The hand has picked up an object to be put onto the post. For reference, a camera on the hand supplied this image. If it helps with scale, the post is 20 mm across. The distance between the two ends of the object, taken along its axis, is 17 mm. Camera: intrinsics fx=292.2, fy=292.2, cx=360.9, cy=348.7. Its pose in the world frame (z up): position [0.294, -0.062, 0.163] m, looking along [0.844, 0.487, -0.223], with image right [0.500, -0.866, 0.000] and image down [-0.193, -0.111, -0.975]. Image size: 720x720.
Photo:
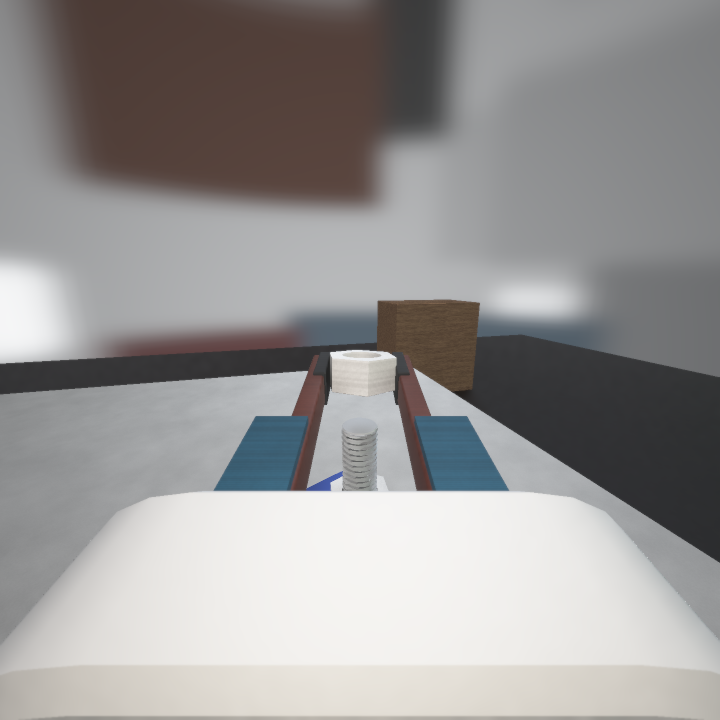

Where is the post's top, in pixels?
[359, 425]
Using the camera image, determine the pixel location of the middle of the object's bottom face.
[361, 386]
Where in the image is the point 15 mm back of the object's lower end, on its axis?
[361, 358]
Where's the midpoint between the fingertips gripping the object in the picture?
[361, 366]
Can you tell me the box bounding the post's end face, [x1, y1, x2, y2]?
[342, 417, 376, 433]
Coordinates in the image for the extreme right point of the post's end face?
[376, 425]
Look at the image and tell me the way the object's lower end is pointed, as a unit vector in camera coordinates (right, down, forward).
[-0.02, 0.99, 0.14]
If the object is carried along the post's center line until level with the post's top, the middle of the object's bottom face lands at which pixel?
[361, 424]
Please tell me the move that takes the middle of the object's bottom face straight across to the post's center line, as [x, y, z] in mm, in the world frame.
[-1.5, 0.1, 0.0]
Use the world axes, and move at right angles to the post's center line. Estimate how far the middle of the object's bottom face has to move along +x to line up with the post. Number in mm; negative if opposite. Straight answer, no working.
-1.5
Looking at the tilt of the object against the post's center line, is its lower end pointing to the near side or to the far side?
near side
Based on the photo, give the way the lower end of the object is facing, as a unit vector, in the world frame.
[-0.08, -0.03, -1.00]
